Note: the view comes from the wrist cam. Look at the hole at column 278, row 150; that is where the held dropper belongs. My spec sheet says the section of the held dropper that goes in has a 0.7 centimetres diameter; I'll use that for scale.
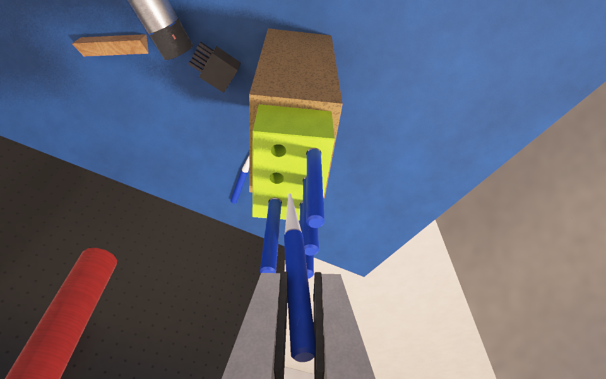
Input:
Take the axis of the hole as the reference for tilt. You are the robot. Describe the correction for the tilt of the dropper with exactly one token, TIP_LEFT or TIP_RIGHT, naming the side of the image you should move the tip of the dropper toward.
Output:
TIP_RIGHT
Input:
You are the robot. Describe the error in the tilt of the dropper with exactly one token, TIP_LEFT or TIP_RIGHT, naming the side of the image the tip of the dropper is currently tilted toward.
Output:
TIP_LEFT
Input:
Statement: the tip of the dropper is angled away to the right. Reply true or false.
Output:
false
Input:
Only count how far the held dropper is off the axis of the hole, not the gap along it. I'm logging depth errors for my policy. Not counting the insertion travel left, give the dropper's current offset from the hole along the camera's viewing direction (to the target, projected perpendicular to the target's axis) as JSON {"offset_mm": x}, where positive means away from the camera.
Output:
{"offset_mm": 2.8}
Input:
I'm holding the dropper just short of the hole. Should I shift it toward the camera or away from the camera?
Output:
I should shift it toward the camera.
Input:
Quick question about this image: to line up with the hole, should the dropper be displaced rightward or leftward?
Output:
It should be displaced leftward.
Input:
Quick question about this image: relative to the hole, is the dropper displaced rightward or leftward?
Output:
It's displaced rightward.
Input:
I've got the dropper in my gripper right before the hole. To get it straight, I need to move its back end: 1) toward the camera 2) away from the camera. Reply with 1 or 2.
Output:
2
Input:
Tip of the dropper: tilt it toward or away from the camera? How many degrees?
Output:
Toward, 4°
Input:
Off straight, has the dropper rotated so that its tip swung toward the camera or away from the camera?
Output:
Away from the camera
